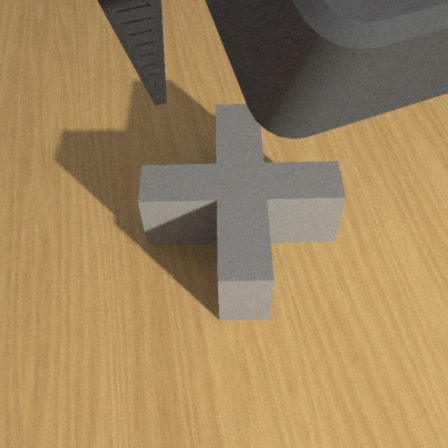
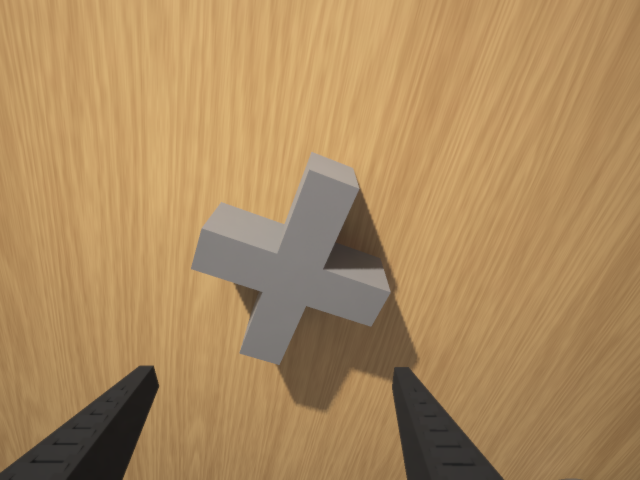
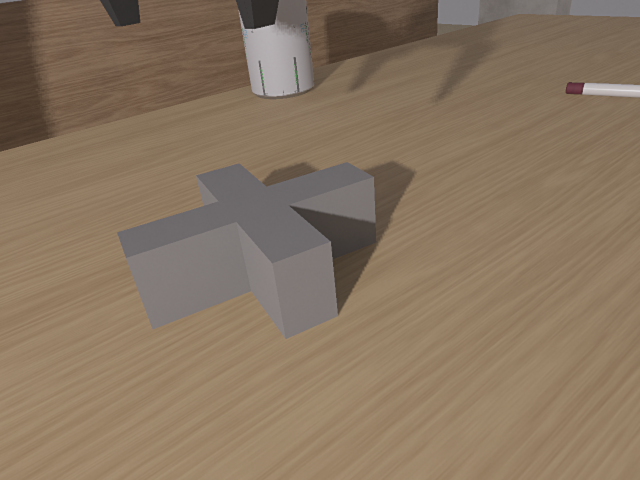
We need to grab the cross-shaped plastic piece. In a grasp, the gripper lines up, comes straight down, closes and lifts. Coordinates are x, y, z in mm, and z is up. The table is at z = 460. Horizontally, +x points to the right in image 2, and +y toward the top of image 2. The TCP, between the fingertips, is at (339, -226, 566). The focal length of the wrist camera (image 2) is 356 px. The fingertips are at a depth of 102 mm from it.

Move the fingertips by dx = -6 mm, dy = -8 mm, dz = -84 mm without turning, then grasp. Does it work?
No.

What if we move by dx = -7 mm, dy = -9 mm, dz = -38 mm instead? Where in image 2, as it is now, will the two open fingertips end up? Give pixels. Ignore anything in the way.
(182, 317) and (355, 318)
